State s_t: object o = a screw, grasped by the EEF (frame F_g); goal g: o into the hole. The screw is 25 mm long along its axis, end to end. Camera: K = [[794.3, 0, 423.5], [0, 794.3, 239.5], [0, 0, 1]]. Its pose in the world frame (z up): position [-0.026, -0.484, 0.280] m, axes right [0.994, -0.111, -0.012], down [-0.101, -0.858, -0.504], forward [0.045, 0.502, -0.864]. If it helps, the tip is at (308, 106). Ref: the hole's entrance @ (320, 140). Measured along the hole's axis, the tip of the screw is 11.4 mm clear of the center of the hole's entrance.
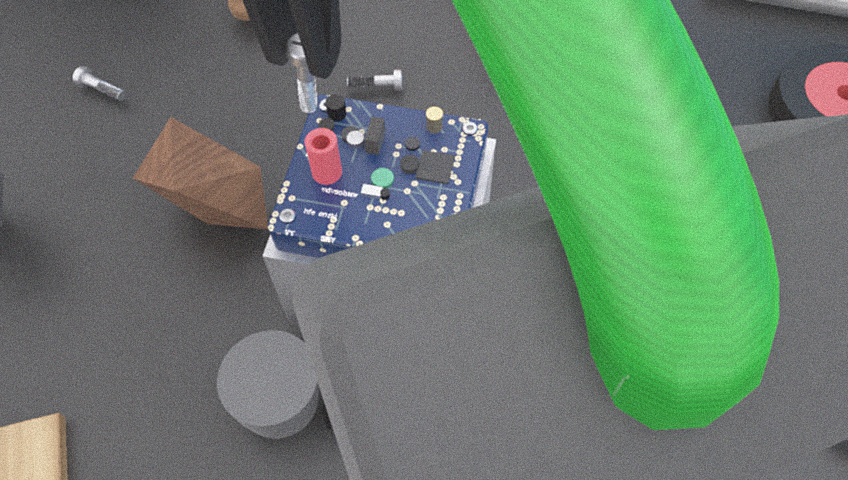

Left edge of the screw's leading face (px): (300, 107)
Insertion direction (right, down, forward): [0.01, 0.50, 0.86]
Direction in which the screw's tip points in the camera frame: [-0.08, 0.50, 0.86]
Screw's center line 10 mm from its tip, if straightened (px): (303, 83)
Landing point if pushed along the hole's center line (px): (313, 131)

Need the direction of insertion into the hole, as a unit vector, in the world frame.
[0.00, 0.00, -1.00]

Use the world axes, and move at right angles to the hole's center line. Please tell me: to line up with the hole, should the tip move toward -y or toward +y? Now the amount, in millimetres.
3.8 mm -y

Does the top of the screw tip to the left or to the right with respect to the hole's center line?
Right

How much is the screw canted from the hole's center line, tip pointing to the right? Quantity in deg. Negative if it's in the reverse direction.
-5

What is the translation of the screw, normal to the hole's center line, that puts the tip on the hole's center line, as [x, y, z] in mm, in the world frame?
[1.9, -3.8, 0.0]

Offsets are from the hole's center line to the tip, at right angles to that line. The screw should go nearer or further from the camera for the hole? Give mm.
Nearer, 4.0 mm.
